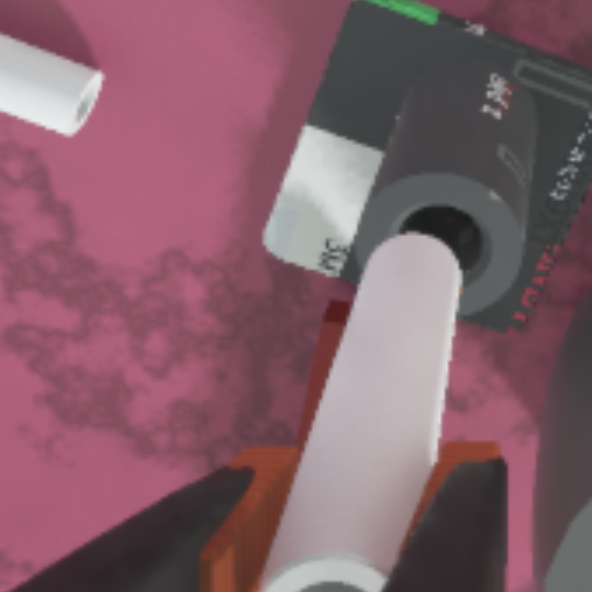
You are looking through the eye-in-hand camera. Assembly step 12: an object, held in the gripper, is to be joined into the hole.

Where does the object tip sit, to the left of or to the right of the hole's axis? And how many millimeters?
Left, 3.1 mm
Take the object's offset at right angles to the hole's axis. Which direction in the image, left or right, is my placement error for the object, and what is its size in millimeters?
Left, 3.1 mm
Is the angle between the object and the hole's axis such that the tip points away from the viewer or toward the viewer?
Away
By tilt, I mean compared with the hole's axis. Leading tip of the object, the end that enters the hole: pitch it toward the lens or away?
Toward the lens
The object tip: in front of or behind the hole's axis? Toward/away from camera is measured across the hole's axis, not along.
In front
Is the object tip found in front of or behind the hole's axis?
In front
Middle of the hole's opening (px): (439, 247)
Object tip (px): (412, 278)
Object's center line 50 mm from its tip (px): (369, 460)
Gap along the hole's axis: 25.3 mm
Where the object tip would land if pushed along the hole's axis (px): (434, 198)
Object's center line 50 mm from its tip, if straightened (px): (347, 518)
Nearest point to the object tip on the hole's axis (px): (418, 331)
